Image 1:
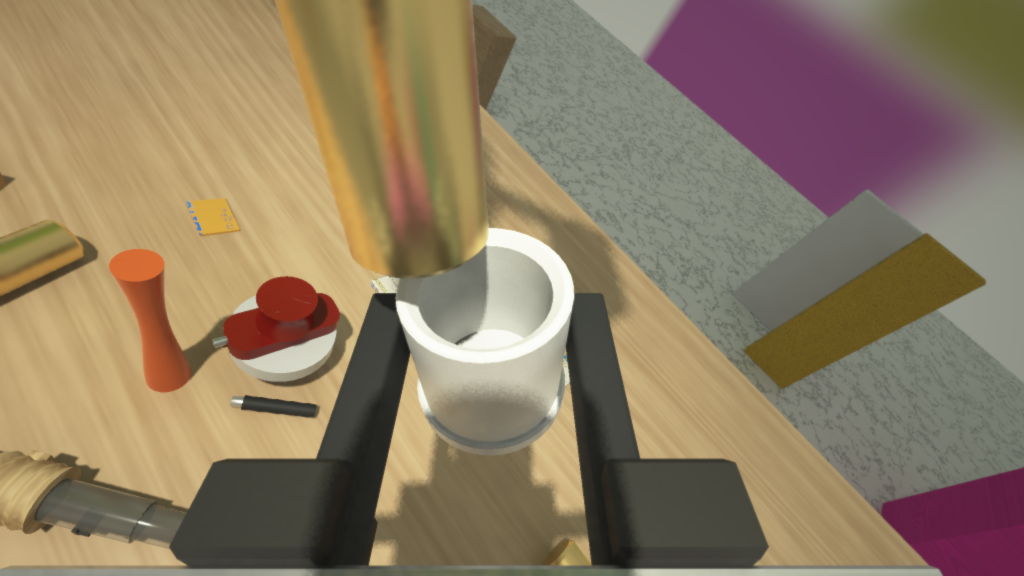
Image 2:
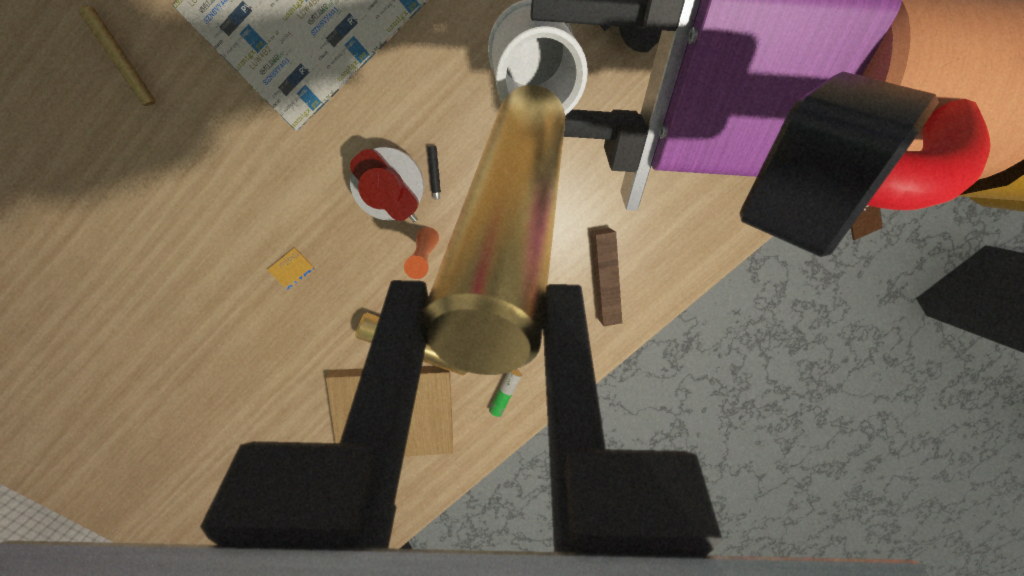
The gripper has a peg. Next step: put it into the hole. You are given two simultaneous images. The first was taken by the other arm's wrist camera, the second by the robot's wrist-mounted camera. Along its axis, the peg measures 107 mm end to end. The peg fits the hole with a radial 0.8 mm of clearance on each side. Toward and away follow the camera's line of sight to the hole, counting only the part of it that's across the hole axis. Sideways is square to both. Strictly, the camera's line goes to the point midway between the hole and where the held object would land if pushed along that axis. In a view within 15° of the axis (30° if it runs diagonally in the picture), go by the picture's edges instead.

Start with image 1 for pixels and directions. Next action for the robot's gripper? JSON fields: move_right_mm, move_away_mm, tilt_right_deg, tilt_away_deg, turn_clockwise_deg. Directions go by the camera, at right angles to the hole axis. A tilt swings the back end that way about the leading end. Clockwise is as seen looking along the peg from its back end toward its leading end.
{"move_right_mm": 10.5, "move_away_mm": -5.5, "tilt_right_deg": 0, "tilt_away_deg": -12, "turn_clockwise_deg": 0}
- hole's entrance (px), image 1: [485, 285]
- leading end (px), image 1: [422, 246]
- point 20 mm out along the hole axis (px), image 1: [479, 199]
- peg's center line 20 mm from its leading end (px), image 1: [402, 136]
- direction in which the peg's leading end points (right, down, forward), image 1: [0.03, 0.80, 0.60]
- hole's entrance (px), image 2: [541, 79]
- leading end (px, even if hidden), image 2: [532, 117]
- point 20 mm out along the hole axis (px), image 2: [549, 99]
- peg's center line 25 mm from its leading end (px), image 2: [524, 149]
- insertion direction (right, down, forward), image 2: [-0.08, -0.69, 0.72]
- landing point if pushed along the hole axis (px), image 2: [530, 110]
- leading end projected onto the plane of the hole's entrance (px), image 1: [428, 272]
